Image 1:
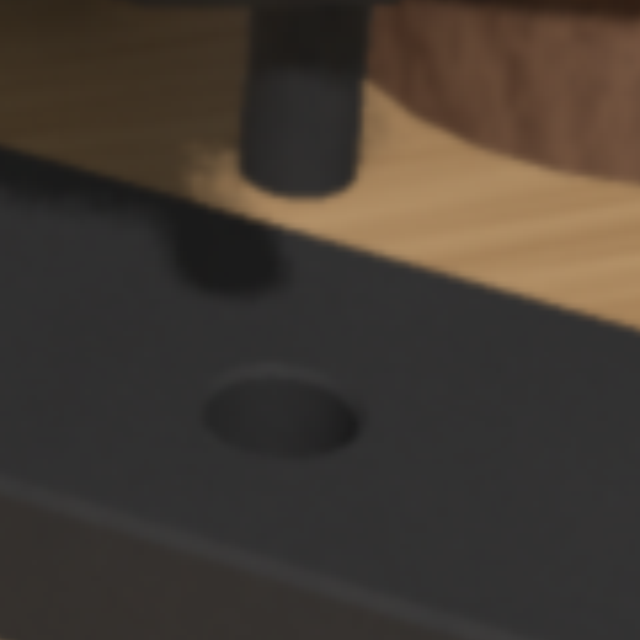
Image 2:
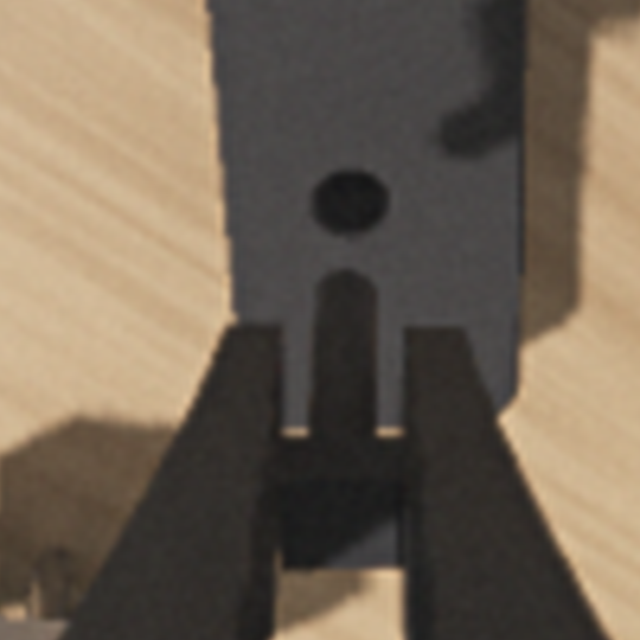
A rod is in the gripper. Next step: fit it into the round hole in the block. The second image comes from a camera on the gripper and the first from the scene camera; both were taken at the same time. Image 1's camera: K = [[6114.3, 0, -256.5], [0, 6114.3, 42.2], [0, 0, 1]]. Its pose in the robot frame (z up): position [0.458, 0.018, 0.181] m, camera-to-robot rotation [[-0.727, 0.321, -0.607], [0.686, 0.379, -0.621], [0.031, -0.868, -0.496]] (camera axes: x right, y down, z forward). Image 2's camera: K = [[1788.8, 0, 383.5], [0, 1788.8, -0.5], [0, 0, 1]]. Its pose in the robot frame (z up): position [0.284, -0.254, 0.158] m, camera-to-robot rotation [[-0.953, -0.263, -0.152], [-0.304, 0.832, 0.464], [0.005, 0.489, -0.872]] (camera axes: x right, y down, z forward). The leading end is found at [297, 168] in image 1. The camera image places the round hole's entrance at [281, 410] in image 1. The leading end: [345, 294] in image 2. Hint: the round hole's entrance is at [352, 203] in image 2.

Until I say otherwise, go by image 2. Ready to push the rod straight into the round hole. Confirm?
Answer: Yes. It's lined up and straight, so push it straight in.
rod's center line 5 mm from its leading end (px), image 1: [304, 82]
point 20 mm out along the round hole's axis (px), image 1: [310, 73]
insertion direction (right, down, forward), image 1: [-0.03, 0.87, 0.50]
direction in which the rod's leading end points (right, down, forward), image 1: [-0.03, 0.87, 0.50]
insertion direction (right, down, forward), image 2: [0.00, -0.49, 0.87]
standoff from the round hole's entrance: 15 mm
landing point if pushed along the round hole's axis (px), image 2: [347, 203]
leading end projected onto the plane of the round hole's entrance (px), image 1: [275, 414]
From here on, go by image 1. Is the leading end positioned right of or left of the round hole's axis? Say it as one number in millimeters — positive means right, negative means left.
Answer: 0
